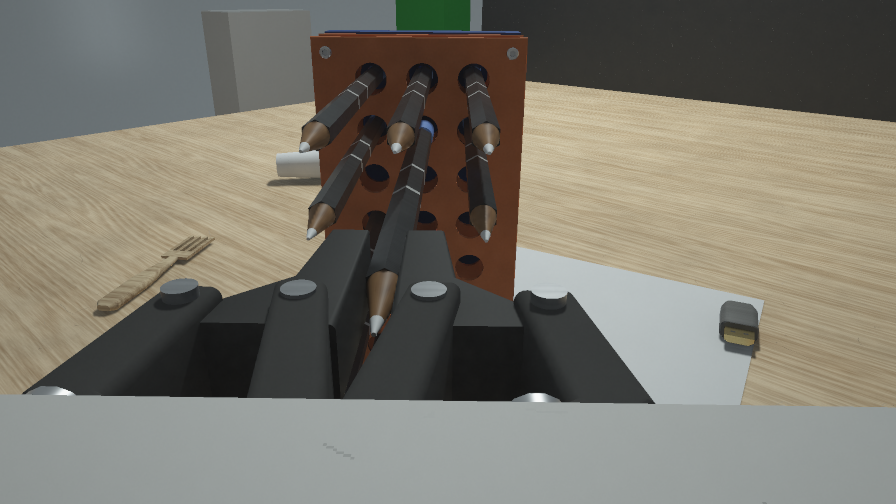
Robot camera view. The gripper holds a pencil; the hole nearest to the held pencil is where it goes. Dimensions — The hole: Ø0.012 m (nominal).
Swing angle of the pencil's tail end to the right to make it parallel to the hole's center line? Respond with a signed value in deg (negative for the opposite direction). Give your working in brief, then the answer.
Leading end at (423, 129)
50 mm back along its center line: (414, 167)
If it were straight, that would be at (415, 166)
The difference has a component of 0.9 px to the left
At about 3.56 px/mm, that's 0.9 / 3.56 = 0.3 mm
Its tail end leans asin(0.3 / 50) = 0° that way
Answer: 0
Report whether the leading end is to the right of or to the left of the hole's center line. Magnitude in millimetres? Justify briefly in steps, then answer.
Leading end at (423, 129), hole at (422, 131)
Gap along the axis ≈ 18.6 mm
Pushed straight in, it lands at (426, 119)
Its miss has a component of 3.8 px to the right
Scale that way ≈ 2.59 px/mm
Offset = 3.8 / 2.59 = 1.5 mm
Answer: 1.5 mm right
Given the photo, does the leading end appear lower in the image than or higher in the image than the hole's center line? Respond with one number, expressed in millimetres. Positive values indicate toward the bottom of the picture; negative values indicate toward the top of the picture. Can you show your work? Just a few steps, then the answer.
Leading end at (423, 129), hole at (422, 131)
Gap along the axis ≈ 18.6 mm
Pushed straight in, it lands at (426, 119)
Its miss has a component of 11.2 px toward the top of the picture
Scale that way ≈ 2.59 px/mm
Offset = 11.2 / 2.59 = 4.3 mm
Answer: -4.3
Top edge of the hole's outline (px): (422, 115)
